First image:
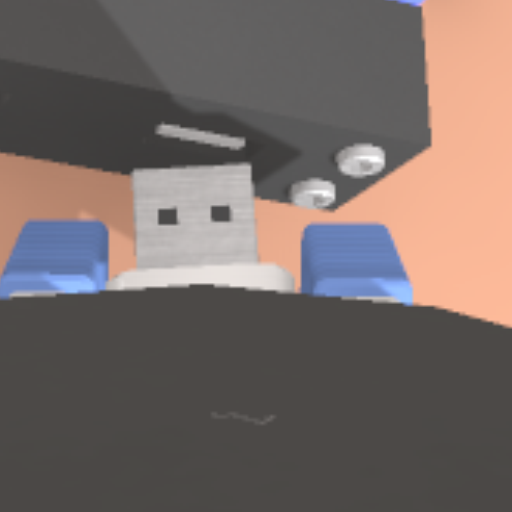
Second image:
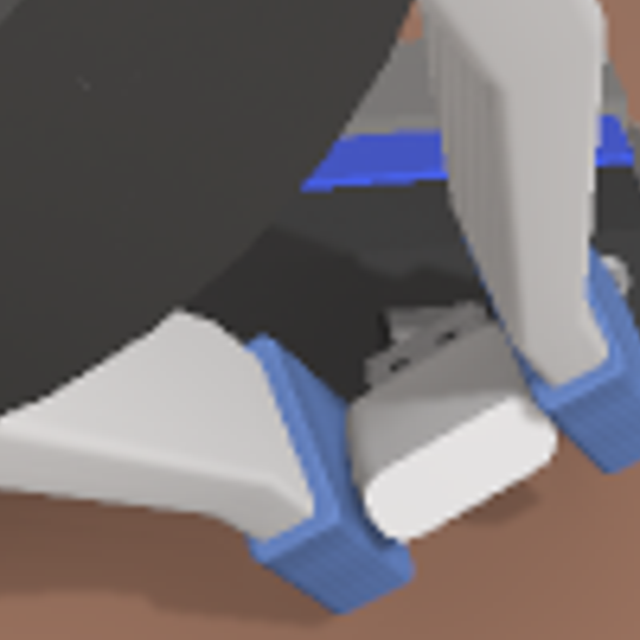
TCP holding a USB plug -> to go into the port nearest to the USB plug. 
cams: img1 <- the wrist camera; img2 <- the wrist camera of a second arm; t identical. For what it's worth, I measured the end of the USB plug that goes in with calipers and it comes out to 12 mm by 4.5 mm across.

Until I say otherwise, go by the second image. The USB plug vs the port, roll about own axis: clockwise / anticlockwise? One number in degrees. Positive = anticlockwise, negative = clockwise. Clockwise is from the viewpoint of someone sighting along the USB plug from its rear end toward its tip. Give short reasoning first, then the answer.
Across its tip, its midline runs from [376, 379] to [483, 318]
Matched to the port, that would run from [368, 354] to [491, 343]
So it's rolled about 26° anticlockwise
Final answer: 26
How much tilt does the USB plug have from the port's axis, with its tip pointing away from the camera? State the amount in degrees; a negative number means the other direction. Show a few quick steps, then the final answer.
Tip at [430, 349]
30 mm back along its center line: [459, 465]
If it were straight, that would be at [465, 504]
The difference has a component of 36.9 px nearer to the camera
At about 9.94 px/mm, that's 36.9 / 9.94 = 3.7 mm
Its rear end leans asin(3.7 / 30) = 7° that way, so its tip points further from the camera
Final answer: 7
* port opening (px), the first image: [204, 142]
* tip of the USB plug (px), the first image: [191, 176]
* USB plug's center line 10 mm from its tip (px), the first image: [197, 264]
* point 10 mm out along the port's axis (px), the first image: [206, 233]
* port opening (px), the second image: [441, 328]
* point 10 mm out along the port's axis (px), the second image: [452, 374]
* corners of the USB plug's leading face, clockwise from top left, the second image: [364, 361], [472, 299], [495, 337], [387, 398]
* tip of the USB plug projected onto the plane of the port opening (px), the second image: [425, 331]
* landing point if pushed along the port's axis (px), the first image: [190, 140]
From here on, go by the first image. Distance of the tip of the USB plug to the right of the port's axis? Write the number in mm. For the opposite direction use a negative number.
-1.5
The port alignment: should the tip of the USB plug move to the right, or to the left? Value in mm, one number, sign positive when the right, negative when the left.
1.5
